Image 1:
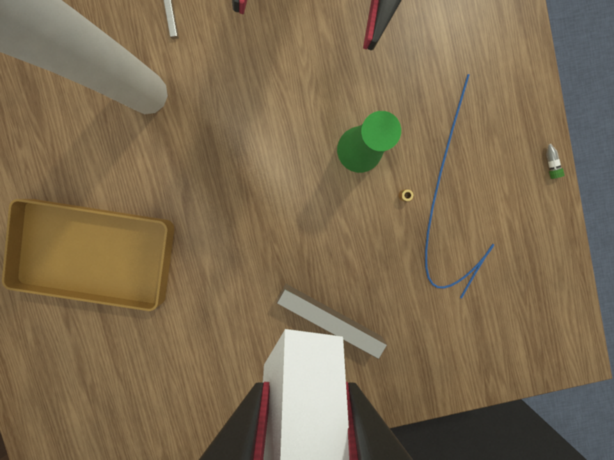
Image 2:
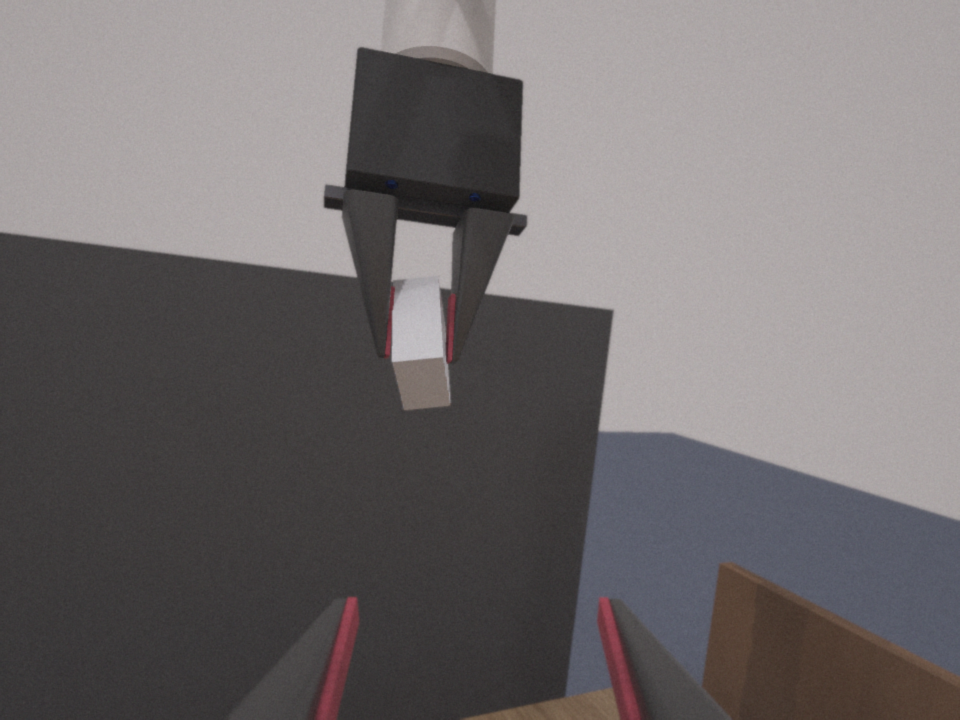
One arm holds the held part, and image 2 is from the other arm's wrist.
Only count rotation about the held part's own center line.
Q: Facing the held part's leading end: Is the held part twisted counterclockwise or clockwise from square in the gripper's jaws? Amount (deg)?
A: counterclockwise, 17°

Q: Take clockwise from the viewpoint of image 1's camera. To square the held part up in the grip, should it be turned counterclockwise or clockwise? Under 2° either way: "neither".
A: counterclockwise

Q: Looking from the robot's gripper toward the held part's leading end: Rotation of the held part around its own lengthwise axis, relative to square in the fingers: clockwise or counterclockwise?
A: clockwise
